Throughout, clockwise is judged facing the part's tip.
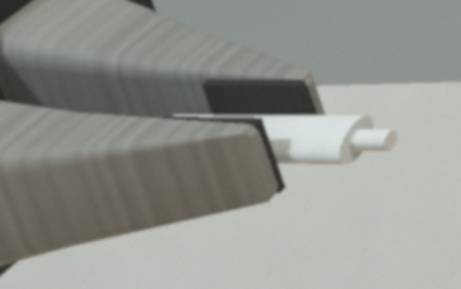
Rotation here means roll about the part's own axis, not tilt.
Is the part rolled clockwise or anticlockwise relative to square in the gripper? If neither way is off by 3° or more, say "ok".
Anticlockwise
